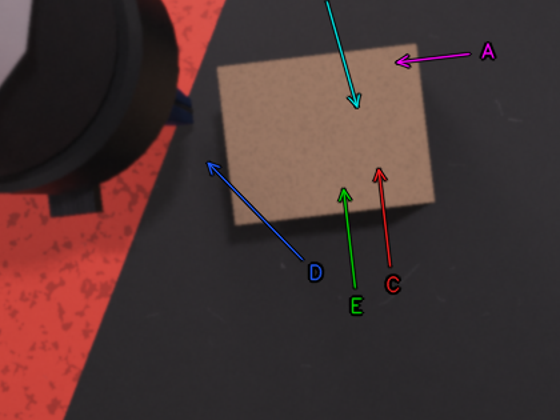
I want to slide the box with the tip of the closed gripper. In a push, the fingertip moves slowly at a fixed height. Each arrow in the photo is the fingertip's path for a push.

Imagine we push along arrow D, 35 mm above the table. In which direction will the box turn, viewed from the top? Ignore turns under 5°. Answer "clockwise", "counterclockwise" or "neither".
clockwise
